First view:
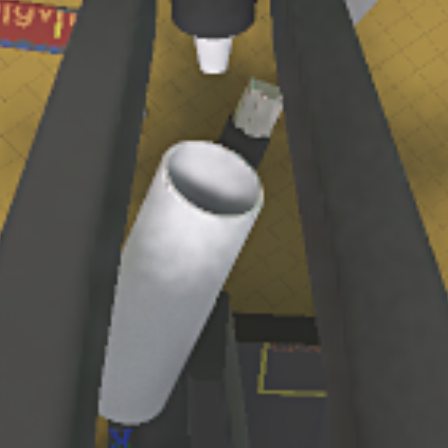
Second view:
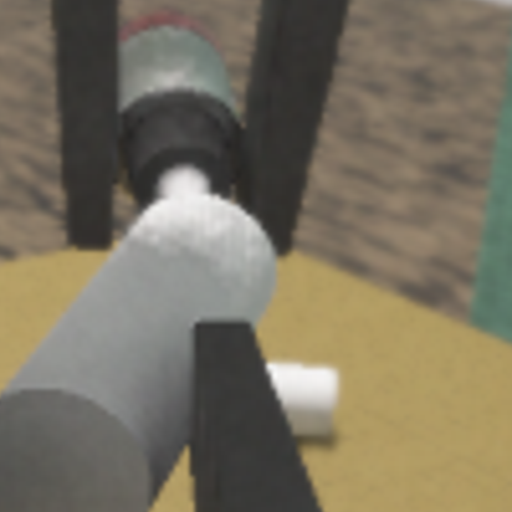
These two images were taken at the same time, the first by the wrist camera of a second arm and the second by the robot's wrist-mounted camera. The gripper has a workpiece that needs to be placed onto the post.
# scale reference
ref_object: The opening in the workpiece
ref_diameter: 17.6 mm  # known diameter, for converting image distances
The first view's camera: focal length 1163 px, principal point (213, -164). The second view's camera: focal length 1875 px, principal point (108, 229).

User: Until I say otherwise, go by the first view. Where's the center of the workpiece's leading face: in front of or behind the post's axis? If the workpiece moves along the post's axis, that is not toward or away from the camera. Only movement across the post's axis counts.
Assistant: in front

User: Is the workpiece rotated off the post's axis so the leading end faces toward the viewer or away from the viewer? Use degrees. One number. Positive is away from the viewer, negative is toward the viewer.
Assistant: -1

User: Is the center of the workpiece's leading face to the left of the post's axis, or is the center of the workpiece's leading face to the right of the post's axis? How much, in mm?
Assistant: 0 mm

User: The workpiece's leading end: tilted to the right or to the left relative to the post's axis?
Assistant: right

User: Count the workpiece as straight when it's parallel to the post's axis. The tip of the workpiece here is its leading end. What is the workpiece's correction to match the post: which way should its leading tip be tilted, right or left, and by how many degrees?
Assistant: Left, 20 degrees
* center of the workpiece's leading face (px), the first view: (213, 178)
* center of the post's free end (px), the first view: (213, 65)
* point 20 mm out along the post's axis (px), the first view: (213, 157)
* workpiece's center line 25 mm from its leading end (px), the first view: (168, 276)
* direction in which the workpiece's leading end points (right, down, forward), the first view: [0.34, -0.85, -0.40]
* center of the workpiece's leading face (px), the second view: (201, 265)
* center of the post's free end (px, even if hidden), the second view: (188, 219)
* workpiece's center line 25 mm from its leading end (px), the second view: (143, 351)
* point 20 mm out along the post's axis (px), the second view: (198, 281)
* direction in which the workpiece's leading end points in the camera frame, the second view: [0.31, -0.38, 0.87]
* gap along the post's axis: 22 mm
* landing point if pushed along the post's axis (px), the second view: (189, 198)
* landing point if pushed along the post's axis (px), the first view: (213, 76)

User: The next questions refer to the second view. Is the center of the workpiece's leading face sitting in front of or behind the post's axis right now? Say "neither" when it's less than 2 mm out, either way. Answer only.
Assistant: in front
